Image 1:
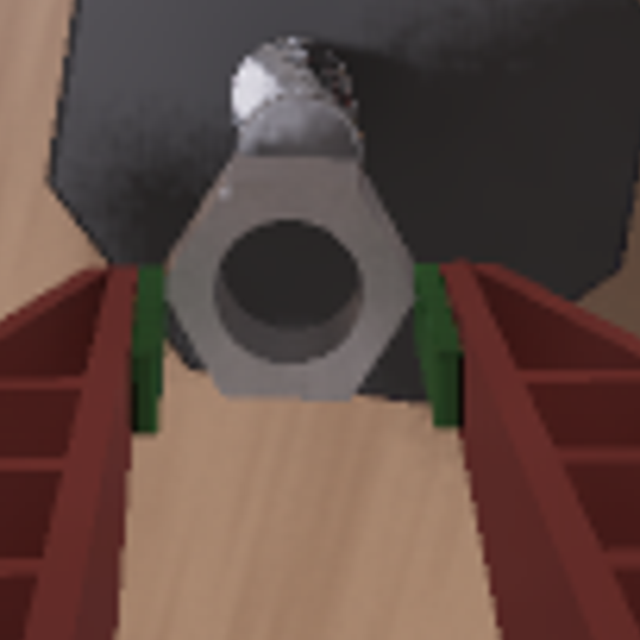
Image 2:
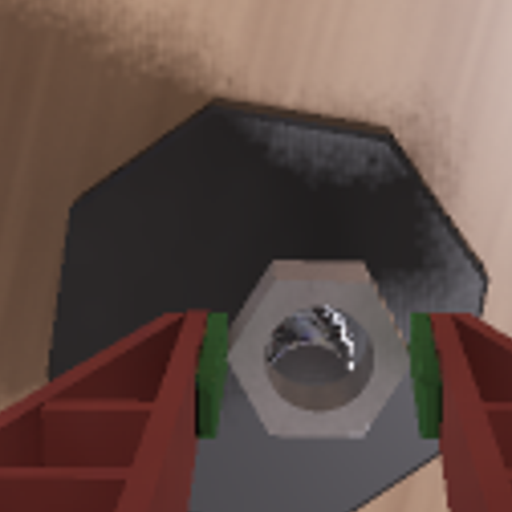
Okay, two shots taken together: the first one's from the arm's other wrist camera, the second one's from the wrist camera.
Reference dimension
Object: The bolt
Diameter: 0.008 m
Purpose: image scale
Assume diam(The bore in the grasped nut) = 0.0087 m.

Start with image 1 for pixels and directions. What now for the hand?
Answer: Swing the grasped nut's tail end 3° right and 2° farther from the camera, pivoting on its leading end. Shift the grasped nut 1 mm right and 5 mm closer to the camera. Then push it straight on.

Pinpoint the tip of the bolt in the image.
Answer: (297, 154)

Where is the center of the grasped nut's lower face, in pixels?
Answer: (292, 260)

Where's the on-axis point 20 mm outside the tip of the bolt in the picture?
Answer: (306, 254)

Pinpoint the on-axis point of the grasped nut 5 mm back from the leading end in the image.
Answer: (289, 283)

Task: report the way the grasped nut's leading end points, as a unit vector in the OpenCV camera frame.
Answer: [0.04, -0.13, 0.99]

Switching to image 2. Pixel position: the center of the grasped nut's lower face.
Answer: (315, 336)

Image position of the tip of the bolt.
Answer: (309, 385)

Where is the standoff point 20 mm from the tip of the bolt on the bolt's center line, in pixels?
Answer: (308, 456)

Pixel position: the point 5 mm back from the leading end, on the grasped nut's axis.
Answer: (318, 353)

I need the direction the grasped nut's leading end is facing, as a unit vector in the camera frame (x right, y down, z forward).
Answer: [-0.04, -0.29, 0.96]

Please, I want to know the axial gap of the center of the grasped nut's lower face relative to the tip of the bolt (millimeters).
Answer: 4 mm

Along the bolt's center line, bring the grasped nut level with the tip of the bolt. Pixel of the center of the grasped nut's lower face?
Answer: (315, 324)

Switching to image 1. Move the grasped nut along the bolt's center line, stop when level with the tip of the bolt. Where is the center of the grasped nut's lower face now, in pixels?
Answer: (290, 239)

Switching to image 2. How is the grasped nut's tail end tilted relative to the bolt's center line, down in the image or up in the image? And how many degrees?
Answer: Down, 2°
